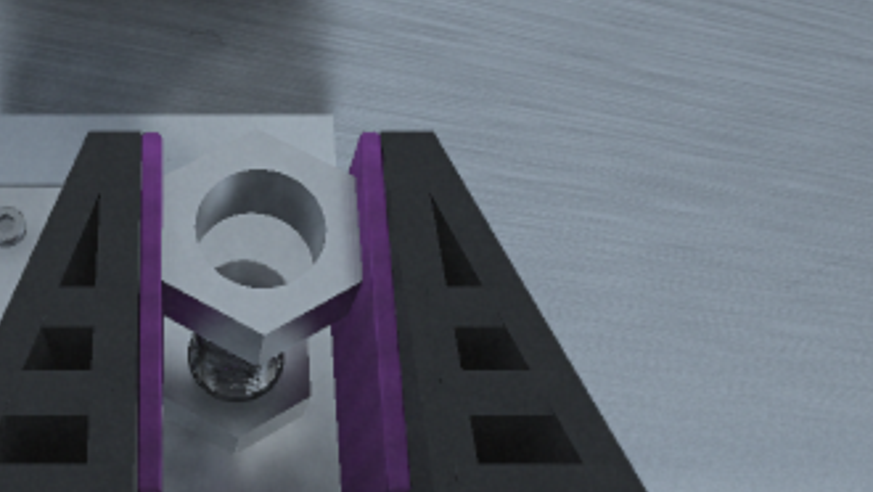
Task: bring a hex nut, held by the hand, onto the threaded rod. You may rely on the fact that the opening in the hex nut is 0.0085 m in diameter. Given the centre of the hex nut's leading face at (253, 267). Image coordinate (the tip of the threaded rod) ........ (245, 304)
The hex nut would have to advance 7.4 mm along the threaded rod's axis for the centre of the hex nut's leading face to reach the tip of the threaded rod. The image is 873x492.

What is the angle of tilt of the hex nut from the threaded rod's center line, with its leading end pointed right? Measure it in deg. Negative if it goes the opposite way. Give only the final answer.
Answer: 0

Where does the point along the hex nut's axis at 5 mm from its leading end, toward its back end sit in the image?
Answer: (258, 238)

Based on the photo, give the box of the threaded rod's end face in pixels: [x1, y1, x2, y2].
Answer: [195, 258, 294, 351]

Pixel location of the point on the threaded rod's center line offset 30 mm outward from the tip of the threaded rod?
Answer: (281, 97)

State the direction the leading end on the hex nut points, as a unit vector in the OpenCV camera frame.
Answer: [0.00, 0.40, 0.92]

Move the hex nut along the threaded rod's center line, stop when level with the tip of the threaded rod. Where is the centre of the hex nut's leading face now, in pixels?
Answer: (246, 304)
